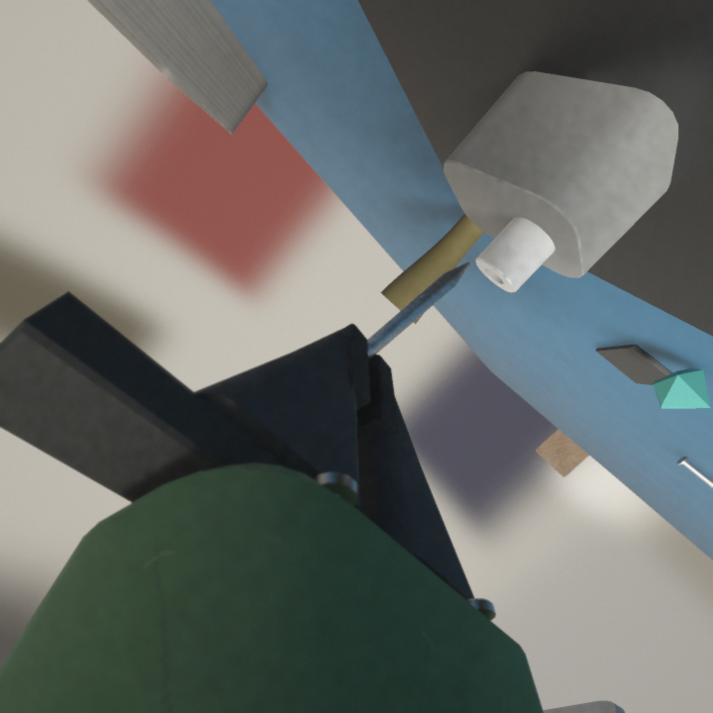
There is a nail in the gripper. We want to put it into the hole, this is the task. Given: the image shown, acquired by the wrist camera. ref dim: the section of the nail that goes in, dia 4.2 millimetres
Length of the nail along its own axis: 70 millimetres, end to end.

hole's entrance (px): (494, 276)
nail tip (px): (469, 262)
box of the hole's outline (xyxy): [485, 268, 503, 284]
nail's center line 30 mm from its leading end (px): (377, 341)
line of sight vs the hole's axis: 77°
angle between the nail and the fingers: 69°
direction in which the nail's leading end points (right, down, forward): [0.76, -0.65, 0.00]
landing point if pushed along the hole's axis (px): (476, 255)
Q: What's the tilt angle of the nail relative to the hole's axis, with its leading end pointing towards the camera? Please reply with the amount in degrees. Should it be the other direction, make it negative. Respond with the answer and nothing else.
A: -10
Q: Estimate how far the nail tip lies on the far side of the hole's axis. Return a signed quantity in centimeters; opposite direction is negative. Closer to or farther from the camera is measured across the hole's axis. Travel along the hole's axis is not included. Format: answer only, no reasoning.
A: -0.47
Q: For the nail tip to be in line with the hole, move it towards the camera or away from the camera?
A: away
